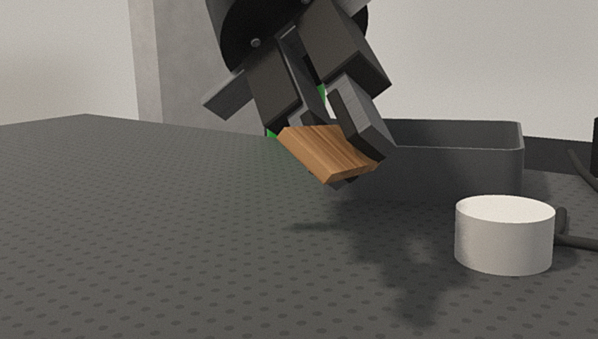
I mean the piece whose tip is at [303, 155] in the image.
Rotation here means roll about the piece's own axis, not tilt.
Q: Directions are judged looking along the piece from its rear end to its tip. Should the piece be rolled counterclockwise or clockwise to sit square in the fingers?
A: counterclockwise
